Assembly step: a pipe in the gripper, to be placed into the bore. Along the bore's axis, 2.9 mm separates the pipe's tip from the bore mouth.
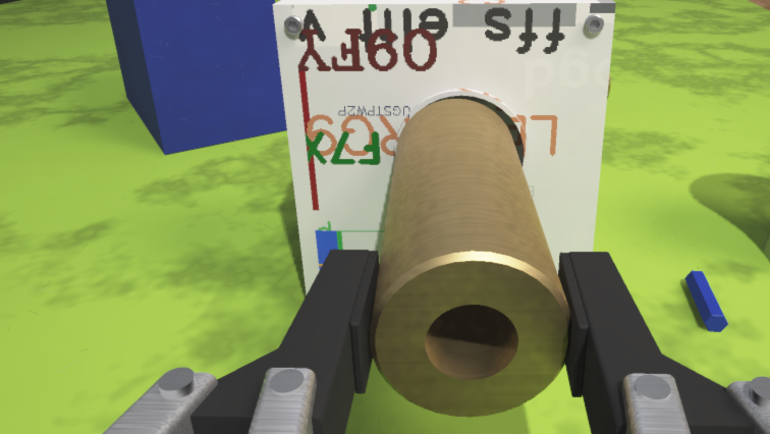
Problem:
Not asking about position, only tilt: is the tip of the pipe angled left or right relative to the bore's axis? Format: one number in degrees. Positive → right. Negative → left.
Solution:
-3
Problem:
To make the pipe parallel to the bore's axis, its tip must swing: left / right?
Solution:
Right
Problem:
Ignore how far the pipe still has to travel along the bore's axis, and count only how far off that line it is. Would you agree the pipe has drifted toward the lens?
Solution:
Yes
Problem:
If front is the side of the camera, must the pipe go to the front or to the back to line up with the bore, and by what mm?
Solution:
To the back, 1.1 mm.
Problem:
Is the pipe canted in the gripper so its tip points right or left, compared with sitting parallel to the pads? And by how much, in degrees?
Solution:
Left, 3 degrees
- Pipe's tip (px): (455, 155)
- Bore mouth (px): (461, 155)
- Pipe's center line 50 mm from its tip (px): (462, 242)
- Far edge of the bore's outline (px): (458, 211)
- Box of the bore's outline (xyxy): [399, 96, 523, 210]
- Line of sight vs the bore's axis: 22 degrees
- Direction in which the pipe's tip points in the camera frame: [-0.02, -0.39, 0.92]
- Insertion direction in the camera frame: [0.03, -0.39, 0.92]
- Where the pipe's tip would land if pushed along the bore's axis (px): (455, 151)
